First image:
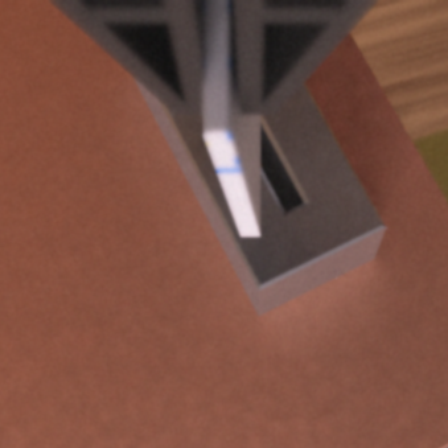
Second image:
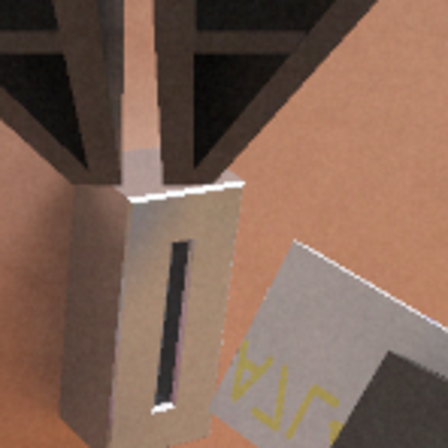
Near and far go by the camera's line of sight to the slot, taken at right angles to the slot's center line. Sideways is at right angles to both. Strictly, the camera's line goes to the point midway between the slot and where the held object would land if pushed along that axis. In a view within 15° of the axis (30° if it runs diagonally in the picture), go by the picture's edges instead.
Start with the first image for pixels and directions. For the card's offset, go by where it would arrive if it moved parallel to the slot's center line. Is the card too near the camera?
Yes

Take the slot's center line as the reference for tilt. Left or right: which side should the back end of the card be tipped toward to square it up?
Right

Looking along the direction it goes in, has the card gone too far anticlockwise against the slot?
No

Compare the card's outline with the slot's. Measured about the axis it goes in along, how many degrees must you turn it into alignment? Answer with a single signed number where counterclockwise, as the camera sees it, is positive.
+27 degrees

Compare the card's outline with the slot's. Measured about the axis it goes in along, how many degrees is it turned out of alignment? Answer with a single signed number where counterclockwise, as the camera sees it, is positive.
-27 degrees

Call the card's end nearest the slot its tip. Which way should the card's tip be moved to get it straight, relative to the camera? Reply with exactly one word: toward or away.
toward
